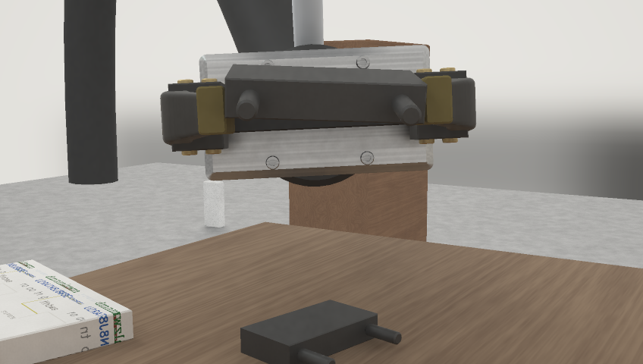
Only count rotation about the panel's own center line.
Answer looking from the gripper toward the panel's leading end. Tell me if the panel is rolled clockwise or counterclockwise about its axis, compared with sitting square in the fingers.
Counterclockwise

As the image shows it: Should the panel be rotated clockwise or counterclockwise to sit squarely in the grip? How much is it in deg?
4° counterclockwise

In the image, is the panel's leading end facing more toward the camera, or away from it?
Toward
